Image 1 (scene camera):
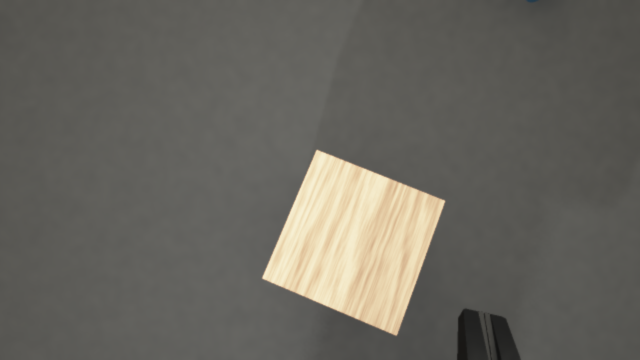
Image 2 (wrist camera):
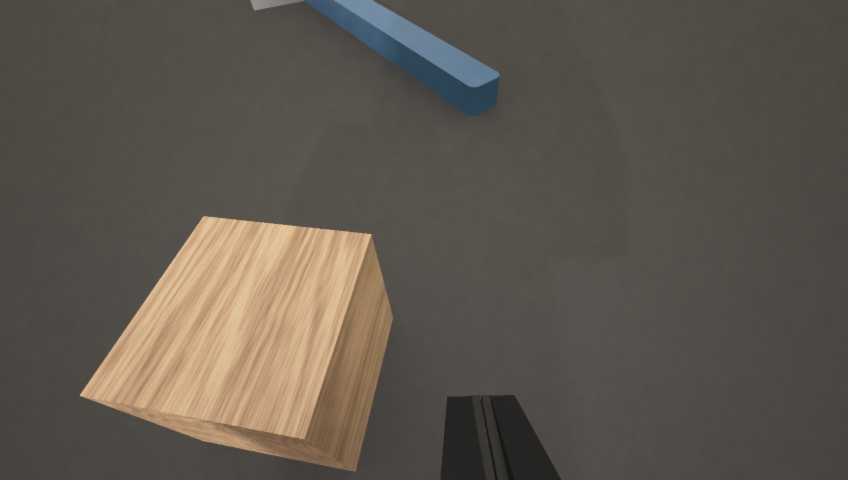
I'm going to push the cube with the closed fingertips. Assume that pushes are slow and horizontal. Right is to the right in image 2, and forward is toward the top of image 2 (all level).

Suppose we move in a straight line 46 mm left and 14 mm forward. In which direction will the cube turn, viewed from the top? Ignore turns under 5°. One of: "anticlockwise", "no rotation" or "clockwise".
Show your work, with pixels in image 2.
The push goes from (480, 403) to (322, 355).
In image 2, it goes mostly left.
The center of mass is at (280, 345). Projected to the push's height, it's at (277, 342).
The push's line passes through the center of mass.
Pushing left, through the center of mass, slides it with almost no turn.
Answer: no rotation

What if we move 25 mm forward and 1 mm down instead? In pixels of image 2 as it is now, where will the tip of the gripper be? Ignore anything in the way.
(472, 321)
